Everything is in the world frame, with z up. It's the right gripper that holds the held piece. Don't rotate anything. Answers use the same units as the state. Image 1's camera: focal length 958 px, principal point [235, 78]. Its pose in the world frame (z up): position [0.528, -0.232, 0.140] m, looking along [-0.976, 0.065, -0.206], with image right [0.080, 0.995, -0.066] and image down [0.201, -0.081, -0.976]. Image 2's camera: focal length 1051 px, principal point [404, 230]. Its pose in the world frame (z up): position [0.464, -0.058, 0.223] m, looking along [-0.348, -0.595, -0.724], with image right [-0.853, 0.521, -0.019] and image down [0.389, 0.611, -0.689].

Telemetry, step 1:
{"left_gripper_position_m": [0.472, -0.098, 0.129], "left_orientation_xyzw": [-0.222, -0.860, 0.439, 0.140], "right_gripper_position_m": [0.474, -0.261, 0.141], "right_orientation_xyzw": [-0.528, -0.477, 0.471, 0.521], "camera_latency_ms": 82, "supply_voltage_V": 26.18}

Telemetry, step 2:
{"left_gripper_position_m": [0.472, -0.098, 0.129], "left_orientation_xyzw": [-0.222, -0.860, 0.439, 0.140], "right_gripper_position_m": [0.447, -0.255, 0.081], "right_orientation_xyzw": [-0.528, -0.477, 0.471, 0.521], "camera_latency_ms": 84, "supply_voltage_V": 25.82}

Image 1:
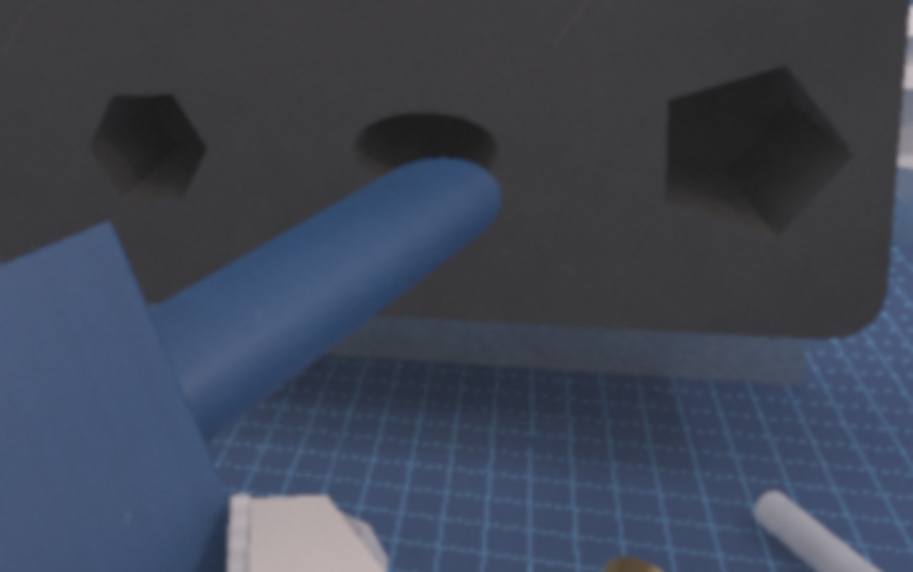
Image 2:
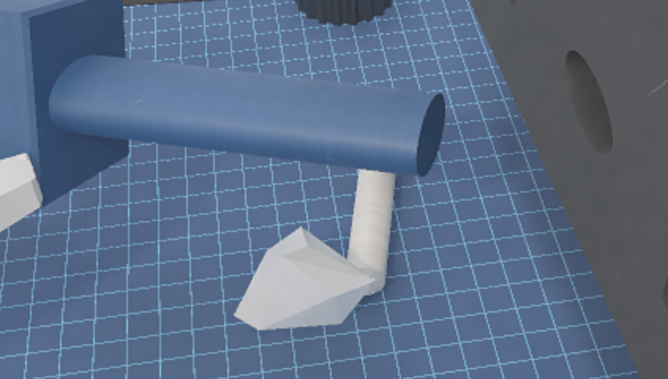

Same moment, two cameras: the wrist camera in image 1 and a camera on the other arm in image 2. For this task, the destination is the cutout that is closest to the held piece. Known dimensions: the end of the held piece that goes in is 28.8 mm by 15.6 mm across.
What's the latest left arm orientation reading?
[-0.222, -0.860, 0.439, 0.140]
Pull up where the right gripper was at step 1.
[0.474, -0.261, 0.141]
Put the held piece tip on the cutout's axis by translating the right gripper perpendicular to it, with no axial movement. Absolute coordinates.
[0.446, -0.257, 0.081]
